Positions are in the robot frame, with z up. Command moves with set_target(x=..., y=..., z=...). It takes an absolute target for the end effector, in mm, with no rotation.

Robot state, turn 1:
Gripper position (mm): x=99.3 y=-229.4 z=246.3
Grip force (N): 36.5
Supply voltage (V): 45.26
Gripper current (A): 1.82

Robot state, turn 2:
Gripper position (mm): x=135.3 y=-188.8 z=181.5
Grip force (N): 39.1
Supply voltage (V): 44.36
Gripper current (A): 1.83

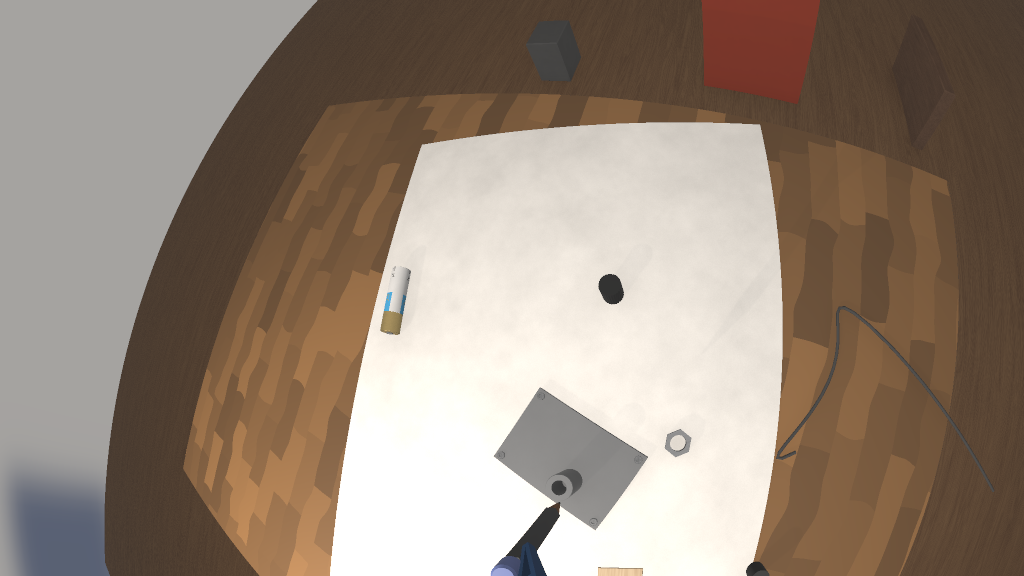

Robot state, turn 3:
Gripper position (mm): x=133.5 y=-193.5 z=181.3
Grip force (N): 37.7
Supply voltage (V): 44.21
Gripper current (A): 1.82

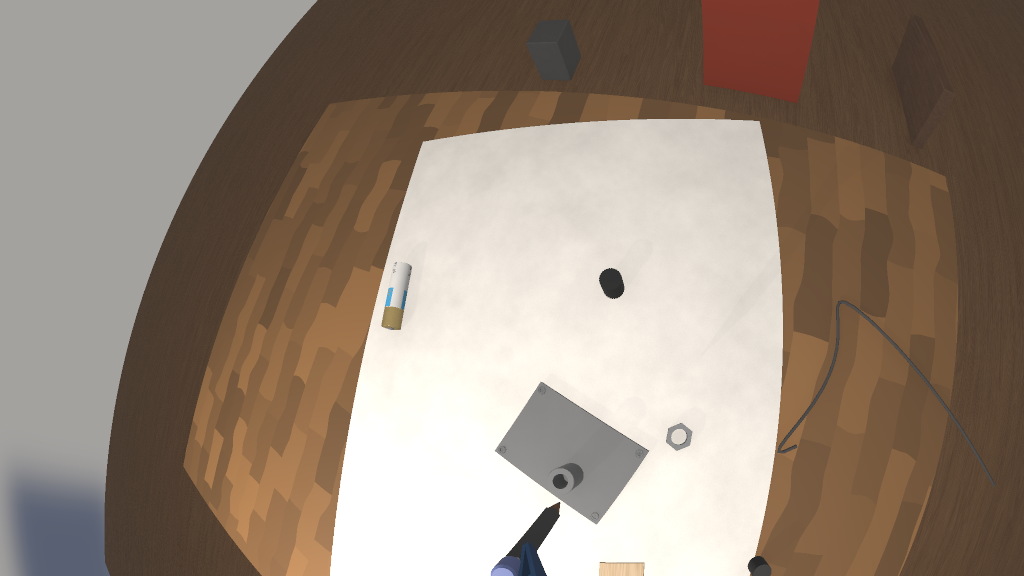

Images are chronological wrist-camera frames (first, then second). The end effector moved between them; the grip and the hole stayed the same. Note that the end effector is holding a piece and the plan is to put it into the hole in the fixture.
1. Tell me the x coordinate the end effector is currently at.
133.5

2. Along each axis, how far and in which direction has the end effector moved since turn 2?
x=-1.8 y=-4.7 z=-0.2
